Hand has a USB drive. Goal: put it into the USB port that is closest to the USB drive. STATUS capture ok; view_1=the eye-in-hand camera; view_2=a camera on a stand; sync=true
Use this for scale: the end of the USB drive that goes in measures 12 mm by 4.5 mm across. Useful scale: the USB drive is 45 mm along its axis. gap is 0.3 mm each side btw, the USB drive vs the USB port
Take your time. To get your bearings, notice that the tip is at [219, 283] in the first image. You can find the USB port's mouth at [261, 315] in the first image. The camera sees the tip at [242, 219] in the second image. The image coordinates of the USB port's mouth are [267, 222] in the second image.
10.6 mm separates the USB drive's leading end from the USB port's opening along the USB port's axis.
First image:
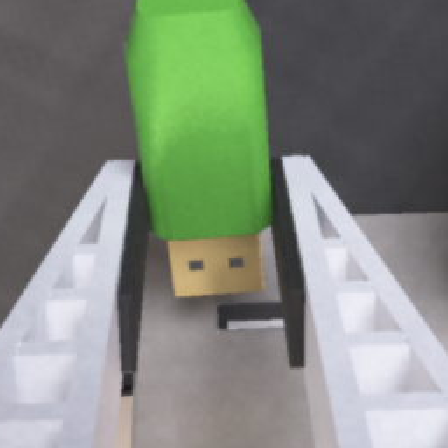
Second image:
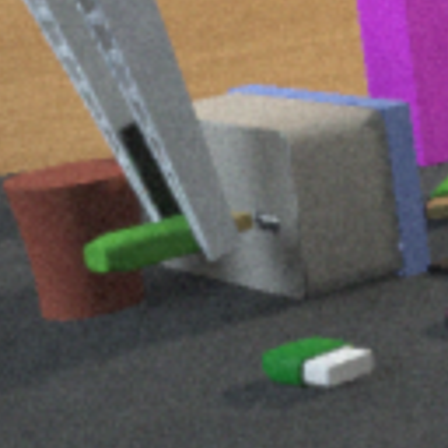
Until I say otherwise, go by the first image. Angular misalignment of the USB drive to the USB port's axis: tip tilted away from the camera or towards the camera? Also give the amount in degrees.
0°
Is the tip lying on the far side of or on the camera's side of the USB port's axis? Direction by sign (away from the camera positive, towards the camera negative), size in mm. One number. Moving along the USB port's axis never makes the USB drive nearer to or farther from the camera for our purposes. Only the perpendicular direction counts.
-4.1
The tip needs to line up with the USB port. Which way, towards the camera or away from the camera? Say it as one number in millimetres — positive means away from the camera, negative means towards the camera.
4.1
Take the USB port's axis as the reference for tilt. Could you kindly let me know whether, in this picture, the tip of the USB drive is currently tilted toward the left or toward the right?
The tip is tilted toward the right.
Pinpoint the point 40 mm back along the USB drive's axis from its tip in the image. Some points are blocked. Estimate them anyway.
[191, 34]
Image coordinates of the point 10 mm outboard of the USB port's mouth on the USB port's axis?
[260, 264]
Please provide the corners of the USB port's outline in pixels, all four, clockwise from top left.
[217, 304], [303, 301], [306, 326], [217, 330]
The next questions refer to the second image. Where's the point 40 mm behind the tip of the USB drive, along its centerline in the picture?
[112, 254]
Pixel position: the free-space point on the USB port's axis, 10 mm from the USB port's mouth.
[235, 230]
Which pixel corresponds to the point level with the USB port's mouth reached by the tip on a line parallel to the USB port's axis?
[275, 210]
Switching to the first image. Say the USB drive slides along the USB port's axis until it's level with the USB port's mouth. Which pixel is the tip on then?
[221, 337]
